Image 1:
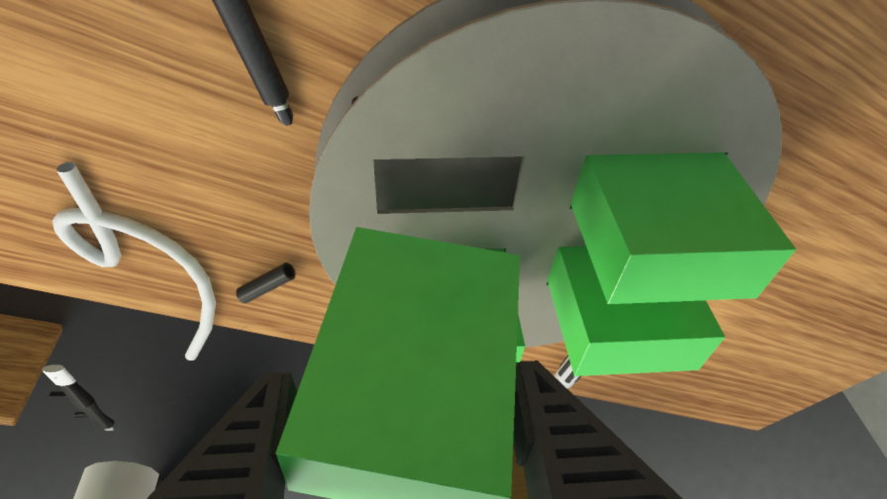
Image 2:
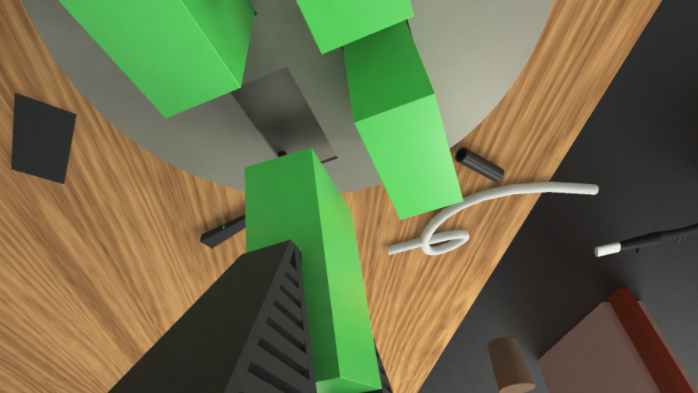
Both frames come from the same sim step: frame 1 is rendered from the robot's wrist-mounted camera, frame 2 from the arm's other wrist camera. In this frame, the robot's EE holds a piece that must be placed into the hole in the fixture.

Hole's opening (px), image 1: (447, 186)
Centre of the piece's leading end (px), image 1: (434, 266)
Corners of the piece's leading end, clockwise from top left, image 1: (356, 226), (520, 254), (504, 302), (357, 275)
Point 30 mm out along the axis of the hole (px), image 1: (456, 251)
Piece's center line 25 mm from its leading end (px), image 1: (420, 335)
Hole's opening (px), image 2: (288, 127)
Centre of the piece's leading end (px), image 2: (304, 192)
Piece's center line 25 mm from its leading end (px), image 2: (311, 256)
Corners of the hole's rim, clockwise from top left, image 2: (228, 90), (287, 66), (338, 158), (289, 175)
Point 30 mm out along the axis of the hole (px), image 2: (286, 179)
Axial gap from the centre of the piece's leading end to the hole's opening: 32.1 mm
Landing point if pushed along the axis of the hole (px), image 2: (304, 136)
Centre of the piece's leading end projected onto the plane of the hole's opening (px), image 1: (427, 195)
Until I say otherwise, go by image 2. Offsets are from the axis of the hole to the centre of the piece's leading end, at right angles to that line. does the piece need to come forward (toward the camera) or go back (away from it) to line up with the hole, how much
forward, 4.3 mm
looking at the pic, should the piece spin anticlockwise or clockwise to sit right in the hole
anticlockwise
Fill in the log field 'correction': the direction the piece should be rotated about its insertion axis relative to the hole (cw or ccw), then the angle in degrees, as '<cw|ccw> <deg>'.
ccw 4
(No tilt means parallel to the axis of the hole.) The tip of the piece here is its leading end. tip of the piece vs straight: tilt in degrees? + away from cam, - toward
-11°
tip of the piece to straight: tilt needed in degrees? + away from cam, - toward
+11°
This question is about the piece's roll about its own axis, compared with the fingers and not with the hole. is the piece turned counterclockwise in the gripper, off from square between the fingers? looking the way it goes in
no
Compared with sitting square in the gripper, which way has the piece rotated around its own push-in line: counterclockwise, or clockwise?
It has rotated clockwise, by 4 degrees.
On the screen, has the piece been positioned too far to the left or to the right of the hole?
It has been positioned too far to the right.
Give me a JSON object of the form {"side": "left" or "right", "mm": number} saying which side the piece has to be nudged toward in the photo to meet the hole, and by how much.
{"side": "left", "mm": 6.5}
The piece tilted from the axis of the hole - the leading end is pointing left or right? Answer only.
Left
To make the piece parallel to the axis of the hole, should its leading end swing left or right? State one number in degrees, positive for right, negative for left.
+5
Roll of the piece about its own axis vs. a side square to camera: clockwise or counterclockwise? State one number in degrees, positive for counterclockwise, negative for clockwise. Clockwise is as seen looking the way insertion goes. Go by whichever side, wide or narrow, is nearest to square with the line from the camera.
+18
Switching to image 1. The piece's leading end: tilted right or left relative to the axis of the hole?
Right
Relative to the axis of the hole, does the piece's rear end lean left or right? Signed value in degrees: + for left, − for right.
+12
